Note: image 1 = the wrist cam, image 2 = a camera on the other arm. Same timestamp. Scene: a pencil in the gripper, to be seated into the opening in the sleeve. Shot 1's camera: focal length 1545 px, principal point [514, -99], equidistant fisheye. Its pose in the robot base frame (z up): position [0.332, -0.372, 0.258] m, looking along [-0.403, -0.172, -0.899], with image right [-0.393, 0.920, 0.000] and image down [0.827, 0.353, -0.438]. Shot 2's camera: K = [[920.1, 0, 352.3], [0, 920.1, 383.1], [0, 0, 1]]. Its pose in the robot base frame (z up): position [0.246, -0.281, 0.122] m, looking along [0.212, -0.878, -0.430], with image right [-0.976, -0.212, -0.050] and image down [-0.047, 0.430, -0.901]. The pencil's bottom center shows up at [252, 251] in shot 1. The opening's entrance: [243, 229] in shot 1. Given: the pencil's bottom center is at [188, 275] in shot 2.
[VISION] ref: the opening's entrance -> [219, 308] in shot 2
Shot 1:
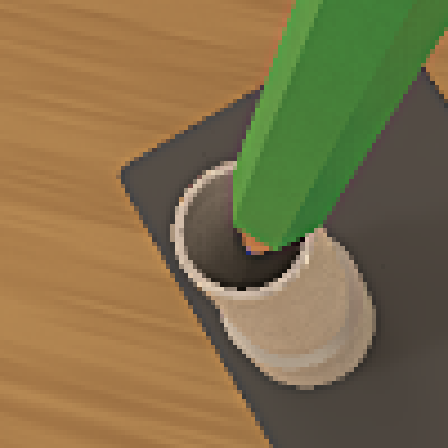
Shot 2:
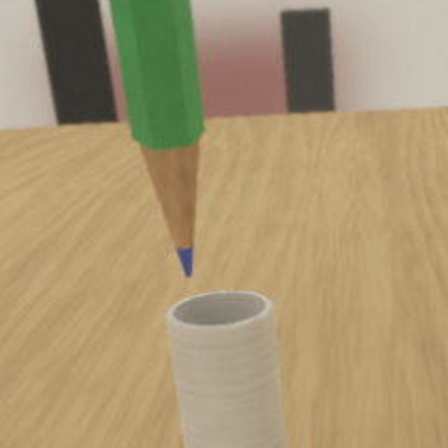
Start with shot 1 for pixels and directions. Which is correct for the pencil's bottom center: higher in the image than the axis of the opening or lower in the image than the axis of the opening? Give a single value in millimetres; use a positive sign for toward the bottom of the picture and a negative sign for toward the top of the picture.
+4.5
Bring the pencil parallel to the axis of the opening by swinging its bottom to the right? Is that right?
yes
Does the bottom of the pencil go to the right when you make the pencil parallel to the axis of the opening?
yes
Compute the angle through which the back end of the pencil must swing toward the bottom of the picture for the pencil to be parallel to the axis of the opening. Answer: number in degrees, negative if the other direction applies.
-0.1
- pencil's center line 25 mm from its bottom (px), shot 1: [275, 202]
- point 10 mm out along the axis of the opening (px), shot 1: [230, 209]
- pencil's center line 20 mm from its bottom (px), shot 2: [173, 166]
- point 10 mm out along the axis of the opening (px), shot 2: [212, 252]
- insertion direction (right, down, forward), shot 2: [0.05, 0.90, 0.43]
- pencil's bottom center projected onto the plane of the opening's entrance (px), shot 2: [193, 316]
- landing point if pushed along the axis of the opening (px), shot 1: [261, 263]
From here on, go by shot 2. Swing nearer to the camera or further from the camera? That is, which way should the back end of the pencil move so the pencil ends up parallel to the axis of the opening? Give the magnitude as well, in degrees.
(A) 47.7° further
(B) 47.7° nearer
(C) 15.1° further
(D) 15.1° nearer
C
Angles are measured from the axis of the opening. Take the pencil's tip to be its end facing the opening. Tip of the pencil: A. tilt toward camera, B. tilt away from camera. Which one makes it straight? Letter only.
A
